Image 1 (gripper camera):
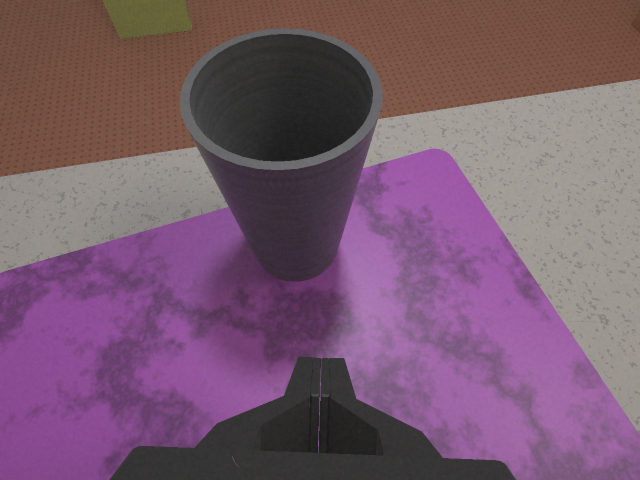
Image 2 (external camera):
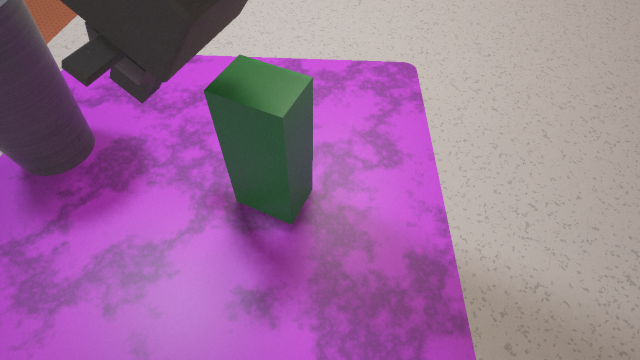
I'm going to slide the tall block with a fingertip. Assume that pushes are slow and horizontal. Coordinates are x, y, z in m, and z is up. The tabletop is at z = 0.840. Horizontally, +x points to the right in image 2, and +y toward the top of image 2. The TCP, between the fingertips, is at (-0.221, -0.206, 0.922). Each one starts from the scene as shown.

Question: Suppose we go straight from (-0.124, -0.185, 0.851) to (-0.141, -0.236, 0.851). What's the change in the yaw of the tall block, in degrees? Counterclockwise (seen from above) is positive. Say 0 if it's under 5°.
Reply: -65

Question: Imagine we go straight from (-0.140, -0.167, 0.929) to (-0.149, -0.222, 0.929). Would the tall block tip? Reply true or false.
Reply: true

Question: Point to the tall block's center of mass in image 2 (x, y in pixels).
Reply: (268, 149)
